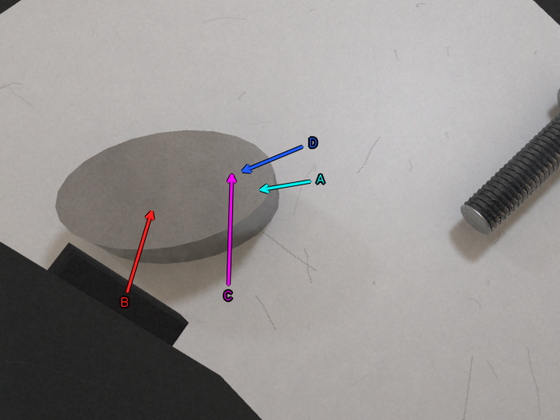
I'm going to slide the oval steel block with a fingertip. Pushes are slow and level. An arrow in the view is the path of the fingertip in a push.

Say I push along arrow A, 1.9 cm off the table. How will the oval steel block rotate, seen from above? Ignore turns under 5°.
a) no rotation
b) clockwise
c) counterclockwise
a
